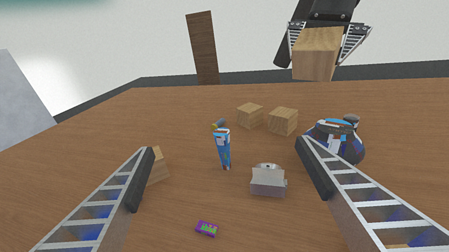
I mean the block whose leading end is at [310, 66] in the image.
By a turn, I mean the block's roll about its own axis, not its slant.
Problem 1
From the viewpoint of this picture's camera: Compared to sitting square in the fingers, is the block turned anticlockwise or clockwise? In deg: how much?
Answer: 10 degrees anticlockwise
